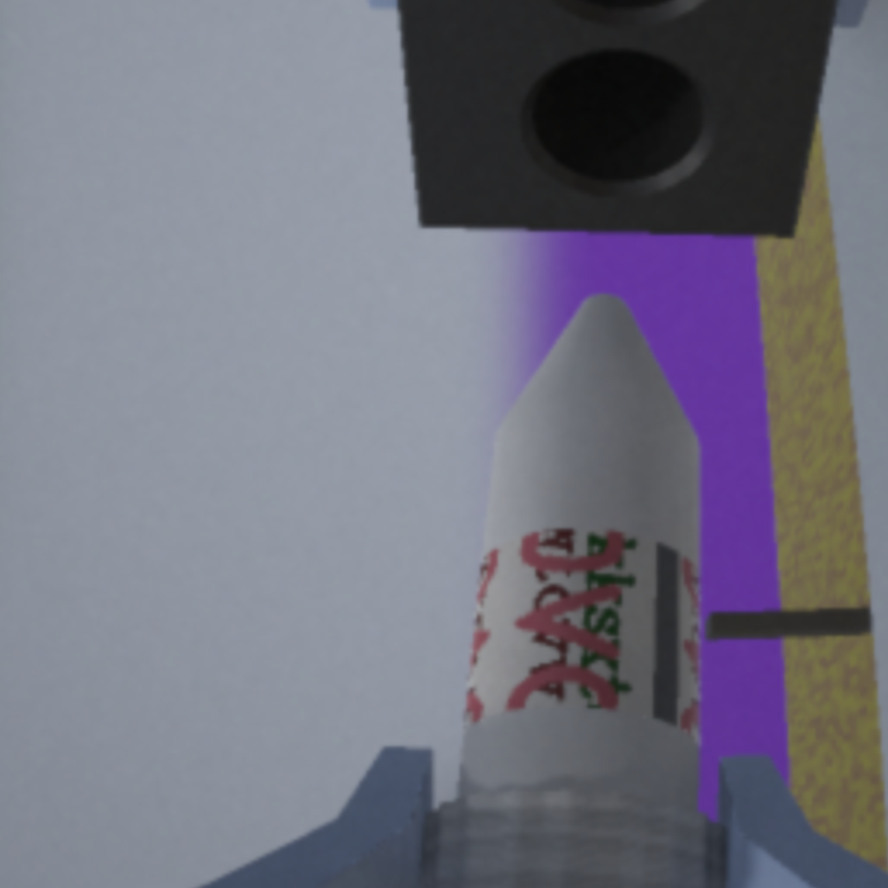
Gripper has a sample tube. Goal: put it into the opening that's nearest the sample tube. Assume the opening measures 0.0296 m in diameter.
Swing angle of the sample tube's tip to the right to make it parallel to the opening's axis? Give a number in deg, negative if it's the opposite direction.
-1.8

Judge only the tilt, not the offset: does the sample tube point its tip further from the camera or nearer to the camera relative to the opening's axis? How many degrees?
Nearer, 1.3°

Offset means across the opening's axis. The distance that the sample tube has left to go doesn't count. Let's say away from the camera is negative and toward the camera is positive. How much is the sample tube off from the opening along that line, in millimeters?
-1.9 mm

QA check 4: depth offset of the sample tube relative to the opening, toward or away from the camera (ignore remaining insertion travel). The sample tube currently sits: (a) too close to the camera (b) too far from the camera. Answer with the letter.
b
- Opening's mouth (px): (618, 126)
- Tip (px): (604, 309)
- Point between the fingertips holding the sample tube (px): (575, 795)
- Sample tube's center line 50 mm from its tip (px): (588, 613)
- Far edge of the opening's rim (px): (617, 189)
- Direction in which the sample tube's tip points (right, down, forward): [0.04, -0.72, 0.69]

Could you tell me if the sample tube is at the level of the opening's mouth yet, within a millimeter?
No
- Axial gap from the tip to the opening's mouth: 39.7 mm
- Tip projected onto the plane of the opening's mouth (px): (607, 134)
